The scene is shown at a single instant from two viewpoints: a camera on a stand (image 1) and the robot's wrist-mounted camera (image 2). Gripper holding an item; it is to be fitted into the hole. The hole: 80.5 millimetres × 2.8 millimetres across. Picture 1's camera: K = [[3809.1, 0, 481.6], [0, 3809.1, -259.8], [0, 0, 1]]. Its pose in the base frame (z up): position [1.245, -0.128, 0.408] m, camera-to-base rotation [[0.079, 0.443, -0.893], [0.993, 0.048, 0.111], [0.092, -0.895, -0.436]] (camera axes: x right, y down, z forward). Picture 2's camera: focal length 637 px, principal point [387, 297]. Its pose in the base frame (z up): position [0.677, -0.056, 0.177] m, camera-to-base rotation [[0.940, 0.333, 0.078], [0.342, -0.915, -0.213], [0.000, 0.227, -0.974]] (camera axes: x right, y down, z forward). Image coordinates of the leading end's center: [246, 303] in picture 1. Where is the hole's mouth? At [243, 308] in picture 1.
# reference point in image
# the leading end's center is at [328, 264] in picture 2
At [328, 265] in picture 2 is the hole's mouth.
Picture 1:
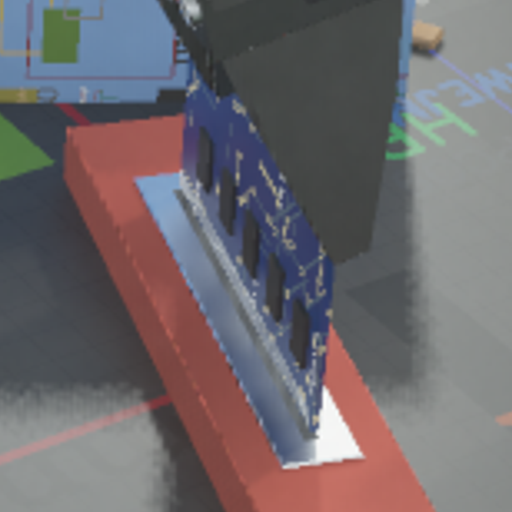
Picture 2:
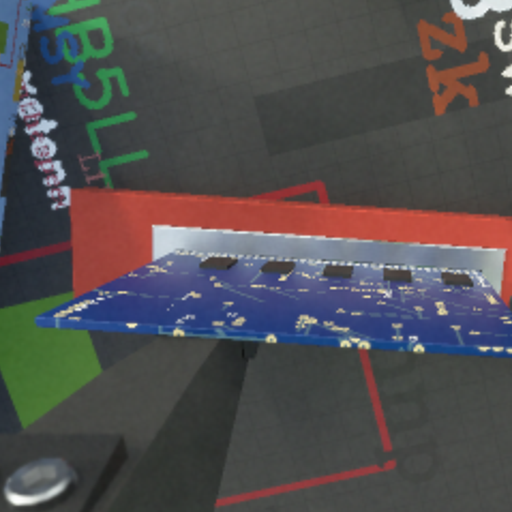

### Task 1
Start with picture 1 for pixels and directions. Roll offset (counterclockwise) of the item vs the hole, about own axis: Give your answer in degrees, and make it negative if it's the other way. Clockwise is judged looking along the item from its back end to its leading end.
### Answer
0
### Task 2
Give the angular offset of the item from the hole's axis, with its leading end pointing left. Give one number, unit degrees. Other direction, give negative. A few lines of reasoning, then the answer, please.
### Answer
Leading end at [246, 303]
30 mm back along its center line: [257, 162]
If it were straight, that would be at [257, 162]
The difference has a component of 0.1 px right
At about 5.66 px/mm, that's 0.1 / 5.66 = 0.0 mm
Its back end leans asin(0.0 / 30) = 0° that way
Answer: 0
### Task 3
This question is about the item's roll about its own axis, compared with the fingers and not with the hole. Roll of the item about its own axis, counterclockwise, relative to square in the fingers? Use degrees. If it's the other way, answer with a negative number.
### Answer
-4
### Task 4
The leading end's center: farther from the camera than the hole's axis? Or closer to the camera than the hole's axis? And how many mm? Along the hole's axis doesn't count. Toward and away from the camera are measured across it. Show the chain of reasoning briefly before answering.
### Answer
Leading end at [246, 303], hole at [243, 308]
Gap along the axis ≈ 1.2 mm
Pushed straight in, it lands at [245, 308]
Its miss has a component of 0.3 px farther from the camera
Scale that way ≈ 3.18 px/mm
Offset = 0.3 / 3.18 = 0.1 mm
Answer: 0.1 mm farther
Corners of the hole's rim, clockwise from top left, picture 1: [173, 191], [187, 190], [319, 437], [303, 439]
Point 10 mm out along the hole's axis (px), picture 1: [246, 262]
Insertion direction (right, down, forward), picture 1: [-0.09, 0.90, 0.44]
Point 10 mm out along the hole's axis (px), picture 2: [324, 272]
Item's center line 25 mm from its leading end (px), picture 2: [318, 283]
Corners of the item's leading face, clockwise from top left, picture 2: [182, 251], [473, 270], [473, 277], [182, 257]
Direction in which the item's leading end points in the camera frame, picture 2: [0.00, -0.23, 0.97]
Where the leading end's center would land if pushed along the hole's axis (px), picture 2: [328, 263]
